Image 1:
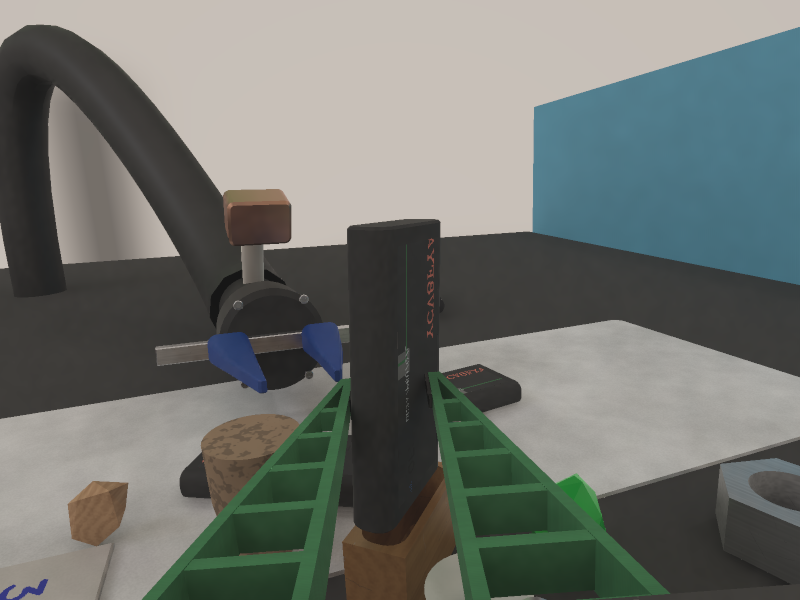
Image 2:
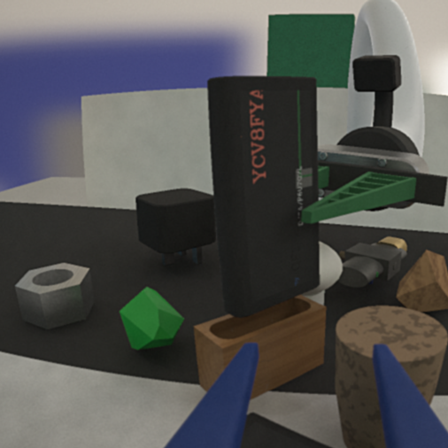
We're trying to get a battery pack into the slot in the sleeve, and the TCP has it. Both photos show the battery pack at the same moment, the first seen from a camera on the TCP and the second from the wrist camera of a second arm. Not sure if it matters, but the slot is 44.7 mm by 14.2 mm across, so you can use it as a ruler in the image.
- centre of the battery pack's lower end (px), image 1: (399, 492)
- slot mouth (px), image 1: (407, 499)
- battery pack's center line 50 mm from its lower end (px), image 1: (398, 334)
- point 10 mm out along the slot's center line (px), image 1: (406, 471)
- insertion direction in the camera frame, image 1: [0.05, 0.97, 0.23]
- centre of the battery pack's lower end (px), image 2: (274, 297)
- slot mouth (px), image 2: (262, 316)
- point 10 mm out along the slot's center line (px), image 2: (262, 293)
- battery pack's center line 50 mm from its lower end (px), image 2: (268, 167)
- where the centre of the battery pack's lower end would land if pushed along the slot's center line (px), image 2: (274, 311)
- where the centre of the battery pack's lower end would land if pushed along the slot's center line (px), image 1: (400, 510)

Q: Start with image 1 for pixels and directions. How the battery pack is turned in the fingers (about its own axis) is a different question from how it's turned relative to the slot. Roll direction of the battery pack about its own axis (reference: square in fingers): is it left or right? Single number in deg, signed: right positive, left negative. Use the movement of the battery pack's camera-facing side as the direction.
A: -24

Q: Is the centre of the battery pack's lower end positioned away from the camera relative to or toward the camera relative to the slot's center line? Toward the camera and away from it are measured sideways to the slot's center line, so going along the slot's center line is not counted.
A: toward

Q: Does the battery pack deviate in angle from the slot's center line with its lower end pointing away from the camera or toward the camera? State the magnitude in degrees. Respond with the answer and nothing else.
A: toward, 2°

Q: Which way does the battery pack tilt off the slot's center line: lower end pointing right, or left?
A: left

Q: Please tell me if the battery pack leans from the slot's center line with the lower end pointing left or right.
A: left
